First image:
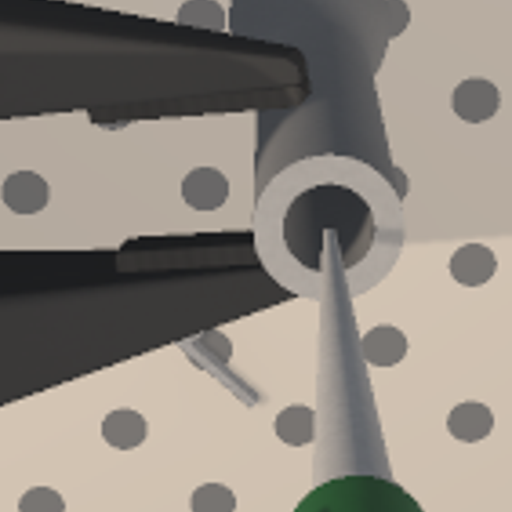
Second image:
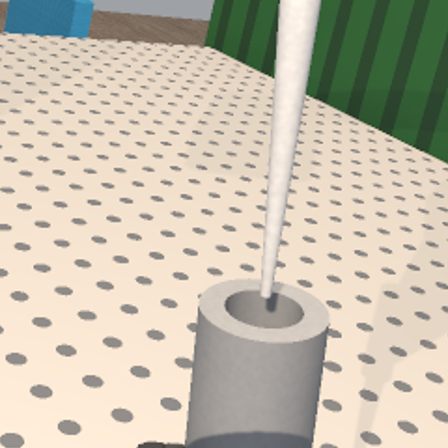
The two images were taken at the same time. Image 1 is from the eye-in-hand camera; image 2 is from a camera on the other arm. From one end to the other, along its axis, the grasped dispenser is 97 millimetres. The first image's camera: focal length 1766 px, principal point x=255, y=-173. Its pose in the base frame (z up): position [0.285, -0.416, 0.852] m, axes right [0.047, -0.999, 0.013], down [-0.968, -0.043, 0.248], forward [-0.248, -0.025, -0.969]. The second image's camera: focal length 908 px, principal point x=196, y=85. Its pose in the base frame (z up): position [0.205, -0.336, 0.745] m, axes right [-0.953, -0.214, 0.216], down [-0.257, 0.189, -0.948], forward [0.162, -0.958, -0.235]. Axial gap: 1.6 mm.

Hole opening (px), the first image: x=328, y=228
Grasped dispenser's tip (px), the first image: x=329, y=234
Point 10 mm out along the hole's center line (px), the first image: x=332, y=267
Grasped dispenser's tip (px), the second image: x=265, y=294
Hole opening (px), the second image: x=264, y=308
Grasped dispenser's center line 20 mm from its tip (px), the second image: x=286, y=119
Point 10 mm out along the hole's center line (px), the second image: x=274, y=223
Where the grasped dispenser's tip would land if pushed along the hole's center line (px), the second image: x=264, y=308
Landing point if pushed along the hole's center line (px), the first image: x=328, y=228

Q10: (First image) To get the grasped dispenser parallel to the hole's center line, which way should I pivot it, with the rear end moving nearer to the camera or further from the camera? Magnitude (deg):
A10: 0.0°
